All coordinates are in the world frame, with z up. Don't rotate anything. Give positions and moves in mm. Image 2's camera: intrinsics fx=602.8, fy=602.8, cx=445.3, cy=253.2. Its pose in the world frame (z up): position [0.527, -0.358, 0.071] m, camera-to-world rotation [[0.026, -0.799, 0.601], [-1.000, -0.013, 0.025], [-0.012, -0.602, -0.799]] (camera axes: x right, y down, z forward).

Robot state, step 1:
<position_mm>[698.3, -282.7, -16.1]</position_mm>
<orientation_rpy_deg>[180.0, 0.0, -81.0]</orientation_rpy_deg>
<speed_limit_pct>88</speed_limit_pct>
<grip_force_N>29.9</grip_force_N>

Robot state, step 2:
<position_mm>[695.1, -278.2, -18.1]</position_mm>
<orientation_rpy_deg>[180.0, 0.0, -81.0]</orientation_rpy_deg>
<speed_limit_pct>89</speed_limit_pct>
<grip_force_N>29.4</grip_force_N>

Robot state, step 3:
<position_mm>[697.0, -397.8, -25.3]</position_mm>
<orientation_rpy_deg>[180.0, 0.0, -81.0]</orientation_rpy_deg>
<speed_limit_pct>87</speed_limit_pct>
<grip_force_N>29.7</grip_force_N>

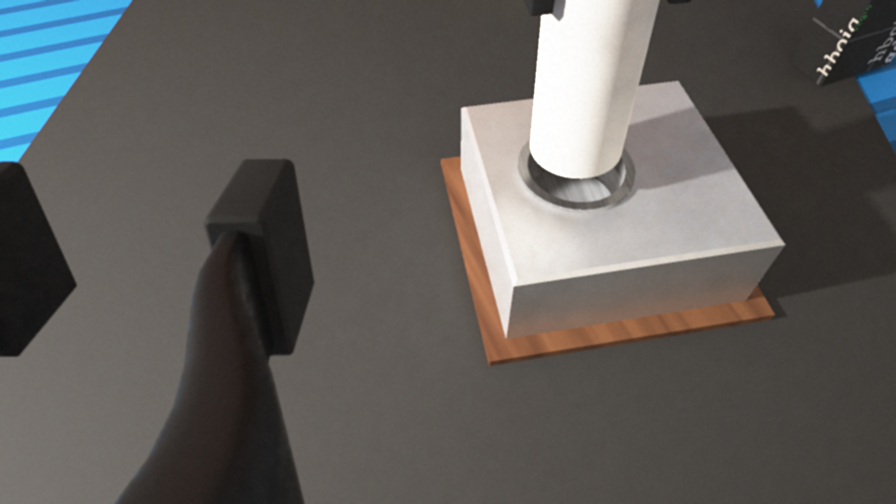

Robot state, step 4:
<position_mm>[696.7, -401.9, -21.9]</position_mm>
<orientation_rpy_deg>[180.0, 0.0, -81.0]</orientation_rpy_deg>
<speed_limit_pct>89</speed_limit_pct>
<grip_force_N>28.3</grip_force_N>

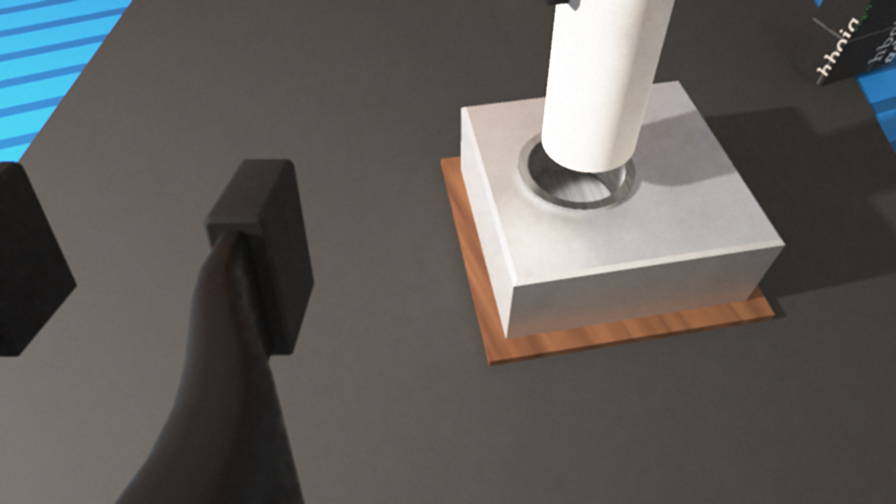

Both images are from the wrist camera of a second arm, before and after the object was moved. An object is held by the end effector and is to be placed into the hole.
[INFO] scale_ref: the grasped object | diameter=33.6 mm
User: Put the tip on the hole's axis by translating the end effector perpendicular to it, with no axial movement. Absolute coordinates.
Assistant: [699.7, -400.3, -21.9]

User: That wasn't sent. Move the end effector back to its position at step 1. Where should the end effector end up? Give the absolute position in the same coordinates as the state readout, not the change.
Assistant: [698.3, -282.7, -16.1]

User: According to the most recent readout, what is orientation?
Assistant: [180.0, 0.0, -81.0]
